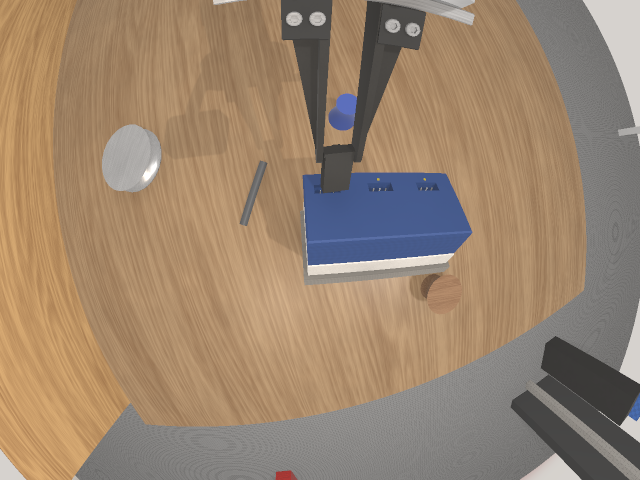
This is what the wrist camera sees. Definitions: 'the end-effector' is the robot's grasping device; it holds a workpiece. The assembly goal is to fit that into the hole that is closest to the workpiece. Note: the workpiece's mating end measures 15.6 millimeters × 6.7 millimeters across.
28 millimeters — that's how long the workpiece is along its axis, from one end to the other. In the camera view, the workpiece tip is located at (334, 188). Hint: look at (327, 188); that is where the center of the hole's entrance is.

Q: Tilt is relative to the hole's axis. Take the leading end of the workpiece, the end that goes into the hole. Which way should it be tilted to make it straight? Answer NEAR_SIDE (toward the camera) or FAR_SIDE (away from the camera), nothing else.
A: FAR_SIDE
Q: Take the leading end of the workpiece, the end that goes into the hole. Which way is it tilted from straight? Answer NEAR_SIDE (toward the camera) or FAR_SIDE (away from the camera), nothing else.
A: NEAR_SIDE
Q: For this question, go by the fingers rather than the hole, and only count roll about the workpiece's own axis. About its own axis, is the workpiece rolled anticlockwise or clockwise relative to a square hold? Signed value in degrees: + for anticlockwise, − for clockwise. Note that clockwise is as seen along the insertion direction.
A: +10
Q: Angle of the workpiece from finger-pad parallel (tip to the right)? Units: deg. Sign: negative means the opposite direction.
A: 0
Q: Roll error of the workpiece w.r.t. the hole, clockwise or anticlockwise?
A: Anticlockwise
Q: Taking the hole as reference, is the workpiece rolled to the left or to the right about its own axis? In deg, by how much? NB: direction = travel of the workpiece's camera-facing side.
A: 9° right
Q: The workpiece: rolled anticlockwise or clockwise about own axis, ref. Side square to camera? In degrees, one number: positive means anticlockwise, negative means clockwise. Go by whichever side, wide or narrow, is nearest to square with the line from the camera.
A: +20
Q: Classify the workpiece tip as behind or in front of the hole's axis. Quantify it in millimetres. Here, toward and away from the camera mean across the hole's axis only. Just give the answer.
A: 4.6 mm in front
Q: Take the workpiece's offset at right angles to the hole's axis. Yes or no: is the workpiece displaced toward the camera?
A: Yes
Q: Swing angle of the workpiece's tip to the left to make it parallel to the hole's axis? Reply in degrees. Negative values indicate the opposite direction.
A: -1
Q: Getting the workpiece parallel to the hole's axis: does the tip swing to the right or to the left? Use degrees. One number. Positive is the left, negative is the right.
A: -1
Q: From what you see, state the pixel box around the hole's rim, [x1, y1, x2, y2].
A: [313, 183, 340, 193]
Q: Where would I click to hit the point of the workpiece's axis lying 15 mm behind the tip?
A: (336, 168)
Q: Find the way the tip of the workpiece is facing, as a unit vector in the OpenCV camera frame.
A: [-0.04, 0.58, 0.82]
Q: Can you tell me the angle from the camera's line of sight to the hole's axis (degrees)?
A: 42
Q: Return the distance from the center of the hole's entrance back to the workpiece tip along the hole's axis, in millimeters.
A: 6.2
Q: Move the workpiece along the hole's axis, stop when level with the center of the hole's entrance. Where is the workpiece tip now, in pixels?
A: (333, 194)
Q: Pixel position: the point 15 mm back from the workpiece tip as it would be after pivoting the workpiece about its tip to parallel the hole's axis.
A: (336, 169)
